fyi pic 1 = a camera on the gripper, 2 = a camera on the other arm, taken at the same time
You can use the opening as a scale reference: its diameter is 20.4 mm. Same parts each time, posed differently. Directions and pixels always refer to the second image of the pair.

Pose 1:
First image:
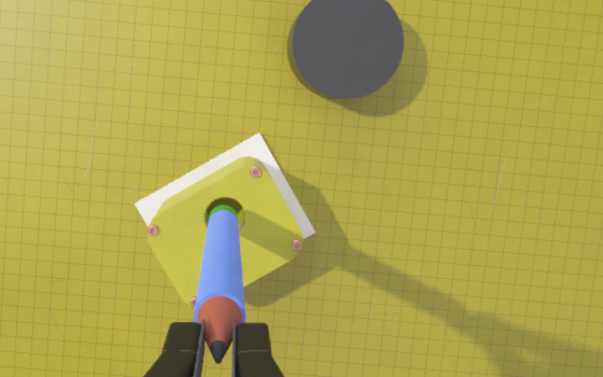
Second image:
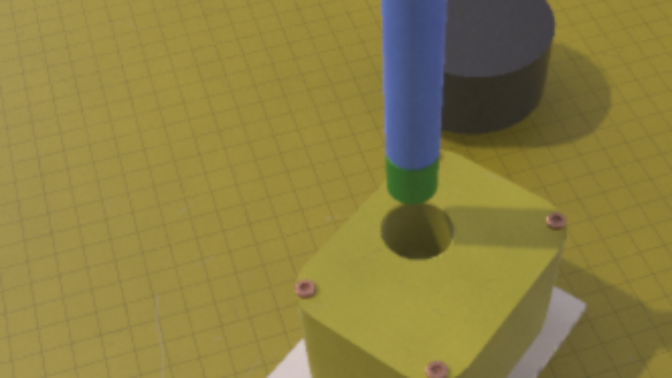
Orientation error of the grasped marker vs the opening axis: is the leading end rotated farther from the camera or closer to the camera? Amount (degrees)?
0 degrees
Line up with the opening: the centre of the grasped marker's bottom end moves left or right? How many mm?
right, 2 mm
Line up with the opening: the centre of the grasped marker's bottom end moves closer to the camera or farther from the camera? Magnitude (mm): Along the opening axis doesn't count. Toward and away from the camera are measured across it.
closer, 2 mm
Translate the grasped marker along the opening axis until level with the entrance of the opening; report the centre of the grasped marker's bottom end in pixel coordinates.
(411, 223)

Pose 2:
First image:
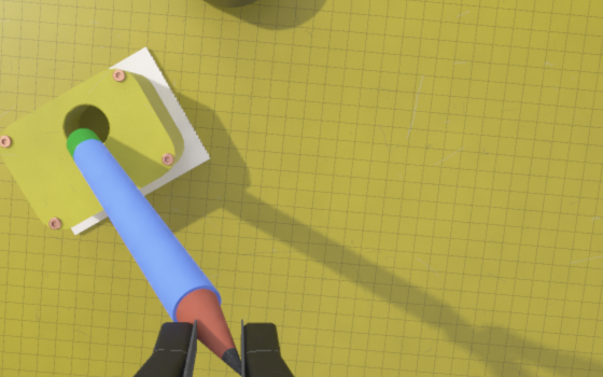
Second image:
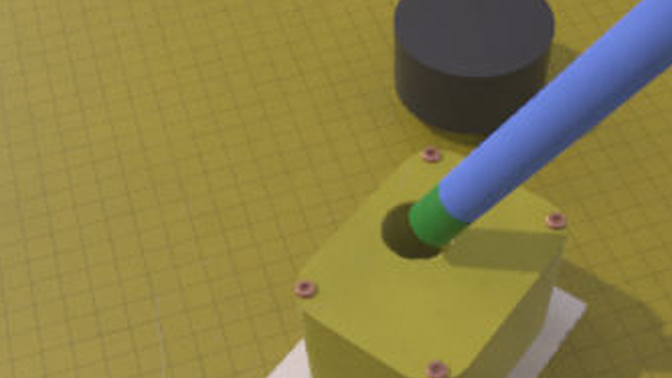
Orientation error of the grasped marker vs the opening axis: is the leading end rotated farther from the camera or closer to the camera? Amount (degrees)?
farther, 3 degrees
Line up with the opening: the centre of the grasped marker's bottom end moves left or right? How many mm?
left, 3 mm
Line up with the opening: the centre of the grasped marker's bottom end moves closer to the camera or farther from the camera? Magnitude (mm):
farther, 5 mm
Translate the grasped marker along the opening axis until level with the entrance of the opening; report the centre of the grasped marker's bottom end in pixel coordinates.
(427, 245)

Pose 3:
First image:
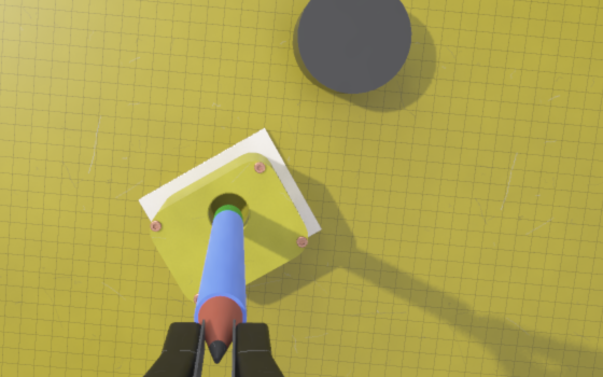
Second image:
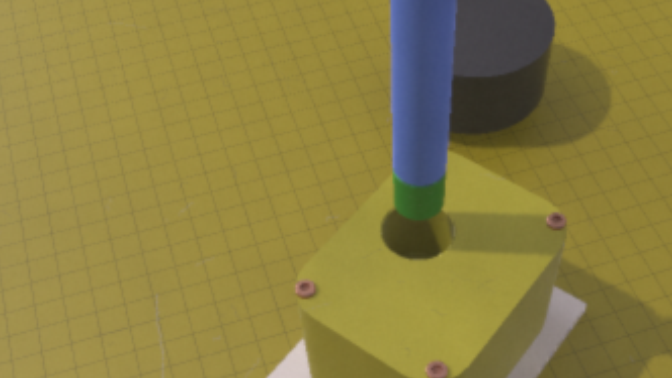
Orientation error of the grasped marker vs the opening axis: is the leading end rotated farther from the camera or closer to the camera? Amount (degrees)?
0 degrees
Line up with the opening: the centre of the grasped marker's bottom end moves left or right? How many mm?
0 mm
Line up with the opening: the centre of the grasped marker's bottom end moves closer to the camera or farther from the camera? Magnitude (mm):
0 mm
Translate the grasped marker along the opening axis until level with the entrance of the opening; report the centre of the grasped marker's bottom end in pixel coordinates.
(418, 229)

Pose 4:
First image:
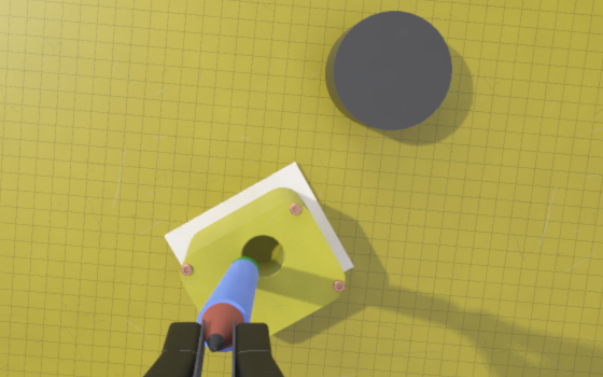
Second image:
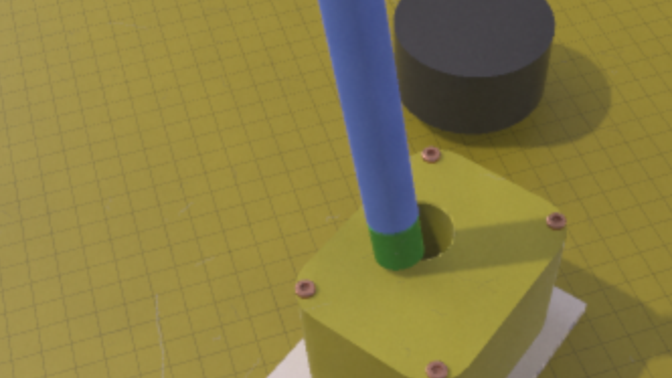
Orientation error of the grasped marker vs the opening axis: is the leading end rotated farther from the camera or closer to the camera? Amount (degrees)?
closer, 8 degrees
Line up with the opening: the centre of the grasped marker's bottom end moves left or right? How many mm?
right, 5 mm
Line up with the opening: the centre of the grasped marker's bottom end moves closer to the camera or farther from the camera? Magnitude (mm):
farther, 10 mm
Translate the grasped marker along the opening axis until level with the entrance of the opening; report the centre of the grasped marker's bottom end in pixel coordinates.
(399, 257)

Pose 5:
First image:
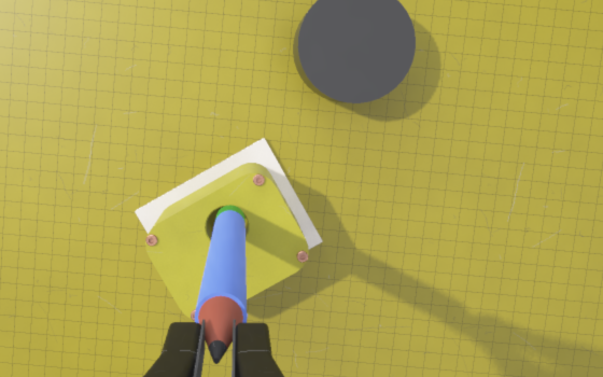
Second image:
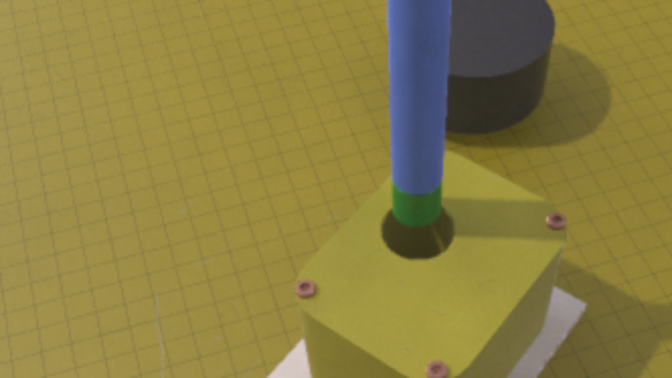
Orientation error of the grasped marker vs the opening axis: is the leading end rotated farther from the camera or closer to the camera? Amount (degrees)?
0 degrees
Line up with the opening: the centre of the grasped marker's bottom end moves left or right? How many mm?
right, 1 mm
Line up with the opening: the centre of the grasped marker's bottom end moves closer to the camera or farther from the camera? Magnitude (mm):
closer, 5 mm
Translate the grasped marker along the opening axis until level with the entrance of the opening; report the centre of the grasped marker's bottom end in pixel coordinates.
(416, 215)
